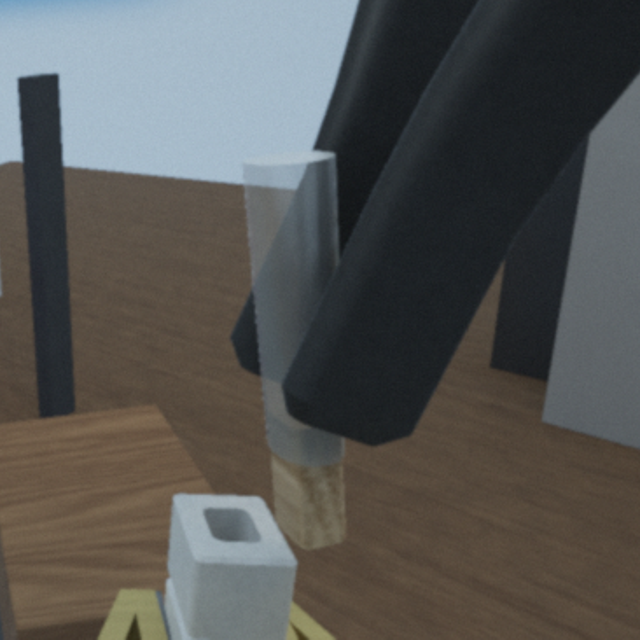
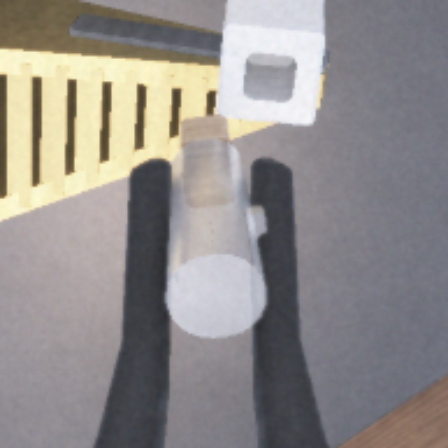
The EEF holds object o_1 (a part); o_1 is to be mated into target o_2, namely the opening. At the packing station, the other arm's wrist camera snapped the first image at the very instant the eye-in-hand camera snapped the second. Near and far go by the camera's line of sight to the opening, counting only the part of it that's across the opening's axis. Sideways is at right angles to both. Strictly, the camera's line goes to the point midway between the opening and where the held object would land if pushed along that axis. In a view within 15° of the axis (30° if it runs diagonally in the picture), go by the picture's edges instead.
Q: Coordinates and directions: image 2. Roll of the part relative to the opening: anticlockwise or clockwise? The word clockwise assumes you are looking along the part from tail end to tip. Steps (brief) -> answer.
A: Across its tip, its midline runs from (181, 141) to (229, 135)
Matched to the opening, that would run from (181, 136) to (229, 140)
So it's rolled about 11° anticlockwise
So: Anticlockwise
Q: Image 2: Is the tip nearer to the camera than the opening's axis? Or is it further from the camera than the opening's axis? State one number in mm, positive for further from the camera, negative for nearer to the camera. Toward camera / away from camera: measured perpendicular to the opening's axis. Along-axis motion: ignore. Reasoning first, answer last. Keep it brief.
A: Image 2: tip at (205, 138), opening at (269, 77)
Image 1: tip at (310, 530), opening at (231, 524)
Let g be the gap along the axis, d the offset away from image 2's camera, and s the offset to the right in image 2
s ≈ -5.3 mm
In image 2 it looks 5.6 mm out along the axis: 0.41 g + 0.91 d + 0.05 s = 5.6
In image 1 it looks 1.2 mm out along the axis: 0.79 g + 0.22 d + 0.57 s = 1.2
Solving: g = 4.1 mm, d = 4.6 mm
So: 4.6
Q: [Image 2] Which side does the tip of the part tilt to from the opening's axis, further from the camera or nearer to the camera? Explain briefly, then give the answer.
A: Tip at (205, 138)
30 mm back along its center line: (215, 279)
If it were straight, that would be at (180, 327)
The difference has a component of 48.8 px nearer to the camera
At about 11.76 px/mm, that's 48.8 / 11.76 = 4.1 mm
Its tail end leans asin(4.1 / 30) = 8° that way, so its tip points further from the camera
So: Further
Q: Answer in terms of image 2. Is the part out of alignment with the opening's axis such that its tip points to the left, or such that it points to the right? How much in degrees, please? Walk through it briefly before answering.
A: Tip at (205, 138)
30 mm back along its center line: (215, 279)
If it were straight, that would be at (180, 327)
The difference has a component of 30.4 px to the right
At about 14.09 px/mm, that's 30.4 / 14.09 = 2.2 mm
Its tail end leans asin(2.2 / 30) = 4° that way, so its tip points to the left
So: Left, 4°
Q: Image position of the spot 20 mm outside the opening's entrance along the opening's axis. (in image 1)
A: (251, 335)
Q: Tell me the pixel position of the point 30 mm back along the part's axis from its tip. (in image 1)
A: (289, 193)
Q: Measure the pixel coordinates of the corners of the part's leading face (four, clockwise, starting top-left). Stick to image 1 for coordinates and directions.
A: (272, 520), (317, 510), (350, 541), (302, 552)
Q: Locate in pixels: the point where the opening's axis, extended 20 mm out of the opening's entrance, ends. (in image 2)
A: (264, 183)
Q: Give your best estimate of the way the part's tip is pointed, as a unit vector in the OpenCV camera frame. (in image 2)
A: [-0.03, -0.42, 0.91]
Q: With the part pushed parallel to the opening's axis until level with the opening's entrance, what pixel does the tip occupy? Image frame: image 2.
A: (208, 118)
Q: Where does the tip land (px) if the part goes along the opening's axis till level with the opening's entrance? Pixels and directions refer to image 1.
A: (304, 568)
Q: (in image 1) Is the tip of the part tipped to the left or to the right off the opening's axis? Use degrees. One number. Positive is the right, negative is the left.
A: 9
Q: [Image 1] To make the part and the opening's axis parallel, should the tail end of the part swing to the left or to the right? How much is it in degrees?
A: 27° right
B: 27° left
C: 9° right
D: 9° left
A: C
